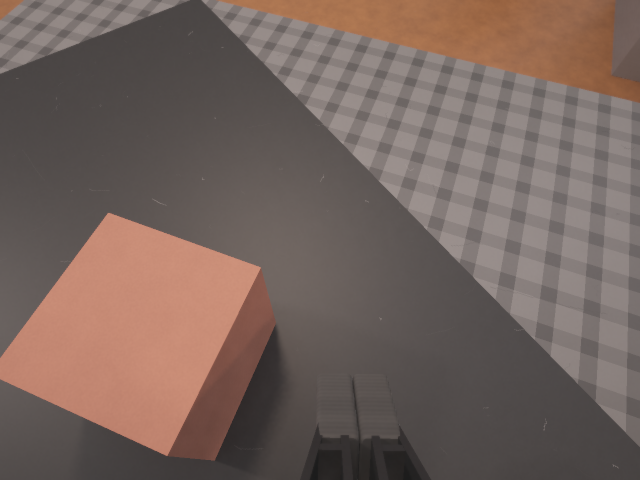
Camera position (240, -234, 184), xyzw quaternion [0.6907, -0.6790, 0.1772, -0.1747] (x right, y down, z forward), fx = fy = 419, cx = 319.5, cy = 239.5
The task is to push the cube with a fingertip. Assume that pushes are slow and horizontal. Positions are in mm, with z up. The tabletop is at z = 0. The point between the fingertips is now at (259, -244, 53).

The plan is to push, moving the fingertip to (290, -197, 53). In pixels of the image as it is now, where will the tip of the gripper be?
(205, 296)

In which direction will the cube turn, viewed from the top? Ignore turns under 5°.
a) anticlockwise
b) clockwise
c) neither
a
